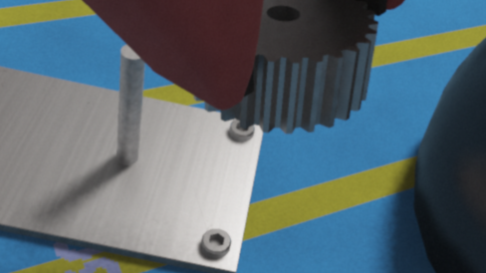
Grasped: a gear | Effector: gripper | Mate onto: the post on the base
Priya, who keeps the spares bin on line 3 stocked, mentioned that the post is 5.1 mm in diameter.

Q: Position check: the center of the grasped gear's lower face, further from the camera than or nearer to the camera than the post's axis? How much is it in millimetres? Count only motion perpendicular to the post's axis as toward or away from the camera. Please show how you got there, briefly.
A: Leading end at (277, 79), post at (133, 51)
Gap along the axis ≈ 15.4 mm
Pushed straight on, it lands at (263, 139)
Its miss has a component of 70.6 px nearer to the camera
Scale that way ≈ 3.44 px/mm
Offset = 70.6 / 3.44 = 20.5 mm
So: nearer, 20.5 mm
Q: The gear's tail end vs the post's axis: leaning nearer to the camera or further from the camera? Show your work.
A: If it were straight, the gear would be seen about 49° from end-on
It's seen about 57° from end-on
Its tail end leans 57 - 49 = 8° further from the camera, so its leading end points nearer to the camera
So: further
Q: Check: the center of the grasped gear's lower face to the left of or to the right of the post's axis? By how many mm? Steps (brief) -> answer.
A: Leading end at (277, 79), post at (133, 51)
Gap along the axis ≈ 15.4 mm
Pushed straight on, it lands at (263, 139)
Its miss has a component of 140.8 px to the right
Scale that way ≈ 5.06 px/mm
Offset = 140.8 / 5.06 = 27.8 mm
So: right, 27.8 mm
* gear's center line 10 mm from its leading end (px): (282, 29)
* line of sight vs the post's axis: 50 deg
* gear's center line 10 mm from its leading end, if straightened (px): (288, 34)
